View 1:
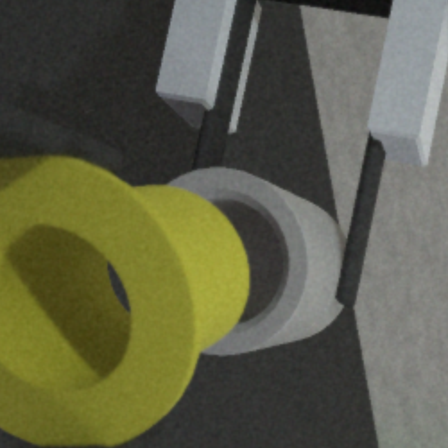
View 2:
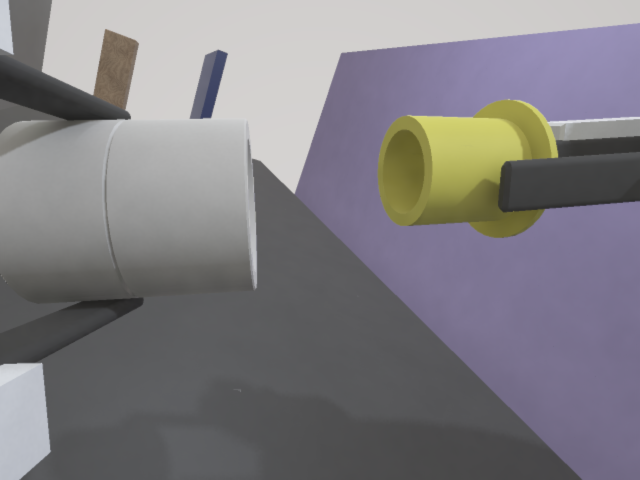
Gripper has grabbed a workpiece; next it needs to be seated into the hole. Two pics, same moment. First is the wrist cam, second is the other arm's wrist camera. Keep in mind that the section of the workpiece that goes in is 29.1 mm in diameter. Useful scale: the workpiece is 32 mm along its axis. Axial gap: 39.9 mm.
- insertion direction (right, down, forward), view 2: [-0.99, 0.05, -0.12]
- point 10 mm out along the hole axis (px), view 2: (291, 204)
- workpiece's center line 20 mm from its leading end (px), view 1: (103, 292)
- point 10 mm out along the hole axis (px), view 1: (199, 260)
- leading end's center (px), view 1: (168, 271)
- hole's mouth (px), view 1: (217, 262)
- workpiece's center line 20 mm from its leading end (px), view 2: (464, 171)
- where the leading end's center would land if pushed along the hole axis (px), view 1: (248, 276)
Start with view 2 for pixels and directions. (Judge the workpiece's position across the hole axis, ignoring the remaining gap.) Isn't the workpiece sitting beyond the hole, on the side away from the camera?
Yes
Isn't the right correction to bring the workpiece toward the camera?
Yes
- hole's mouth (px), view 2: (252, 206)
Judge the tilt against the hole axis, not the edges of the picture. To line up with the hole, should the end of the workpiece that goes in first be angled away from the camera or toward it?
away
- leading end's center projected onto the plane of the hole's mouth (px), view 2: (250, 176)
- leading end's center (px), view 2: (401, 172)
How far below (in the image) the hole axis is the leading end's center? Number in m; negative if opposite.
-0.0074
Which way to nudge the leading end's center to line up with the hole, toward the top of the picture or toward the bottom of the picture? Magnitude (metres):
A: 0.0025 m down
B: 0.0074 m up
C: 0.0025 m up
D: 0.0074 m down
D
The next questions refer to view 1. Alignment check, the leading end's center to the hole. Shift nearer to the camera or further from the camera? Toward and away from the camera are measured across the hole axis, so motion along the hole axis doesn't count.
further
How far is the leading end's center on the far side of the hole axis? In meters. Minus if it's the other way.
-0.0073
